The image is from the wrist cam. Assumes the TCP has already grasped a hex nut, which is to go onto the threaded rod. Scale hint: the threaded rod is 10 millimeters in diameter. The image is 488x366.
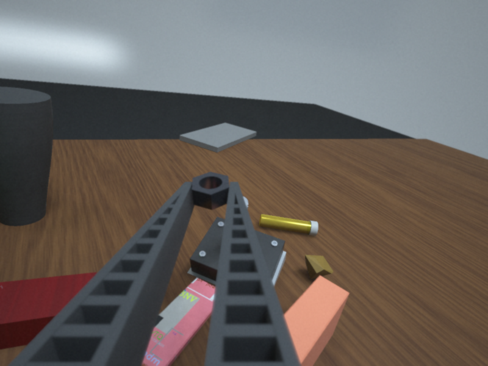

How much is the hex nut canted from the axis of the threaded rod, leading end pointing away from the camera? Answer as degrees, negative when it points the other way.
-9.9

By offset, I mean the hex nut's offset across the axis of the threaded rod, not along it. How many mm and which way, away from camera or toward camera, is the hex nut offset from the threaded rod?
11 mm toward the camera.

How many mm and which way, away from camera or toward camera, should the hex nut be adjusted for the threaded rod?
11 mm away from the camera.
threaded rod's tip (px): (238, 201)
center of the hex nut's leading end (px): (211, 198)
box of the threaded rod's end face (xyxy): [229, 195, 248, 208]
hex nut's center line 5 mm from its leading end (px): (211, 189)
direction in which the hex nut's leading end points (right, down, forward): [0.00, 0.84, 0.54]

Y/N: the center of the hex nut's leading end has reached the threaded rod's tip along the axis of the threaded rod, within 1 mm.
no
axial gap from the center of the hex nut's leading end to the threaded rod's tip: 15 mm
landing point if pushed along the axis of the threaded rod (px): (212, 218)
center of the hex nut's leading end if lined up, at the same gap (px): (239, 181)
